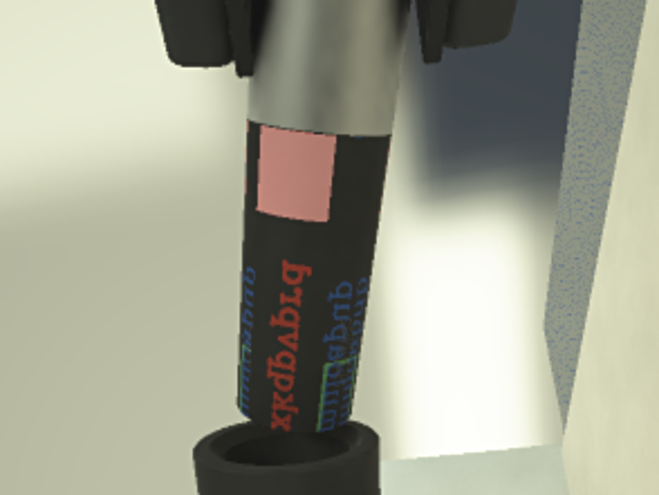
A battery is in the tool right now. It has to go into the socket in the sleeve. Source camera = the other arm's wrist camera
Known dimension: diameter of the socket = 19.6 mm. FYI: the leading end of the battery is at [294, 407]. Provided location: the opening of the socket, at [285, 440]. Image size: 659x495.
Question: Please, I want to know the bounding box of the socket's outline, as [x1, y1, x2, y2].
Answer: [221, 422, 349, 461]
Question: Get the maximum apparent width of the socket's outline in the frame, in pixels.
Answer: 128
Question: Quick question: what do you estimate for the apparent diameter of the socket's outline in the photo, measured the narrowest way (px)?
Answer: 38
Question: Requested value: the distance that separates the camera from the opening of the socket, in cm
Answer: 10.5 cm
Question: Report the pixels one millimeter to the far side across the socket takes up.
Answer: 1.9
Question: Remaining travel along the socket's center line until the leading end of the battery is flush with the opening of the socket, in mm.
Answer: 3.2 mm
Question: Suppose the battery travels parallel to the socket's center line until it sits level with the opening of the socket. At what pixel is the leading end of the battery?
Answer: [295, 427]
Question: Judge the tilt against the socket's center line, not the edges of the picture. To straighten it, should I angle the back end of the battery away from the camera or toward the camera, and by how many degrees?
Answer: Away from the camera, 11 degrees
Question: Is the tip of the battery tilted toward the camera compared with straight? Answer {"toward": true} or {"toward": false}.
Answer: {"toward": false}
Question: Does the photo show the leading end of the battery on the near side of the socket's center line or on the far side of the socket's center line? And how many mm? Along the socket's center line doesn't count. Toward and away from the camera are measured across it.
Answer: 6.6 mm to the far side
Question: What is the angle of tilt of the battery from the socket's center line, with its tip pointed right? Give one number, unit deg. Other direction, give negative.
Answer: -8
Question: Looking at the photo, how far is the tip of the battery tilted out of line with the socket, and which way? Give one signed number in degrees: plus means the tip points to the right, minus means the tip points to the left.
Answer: -8°
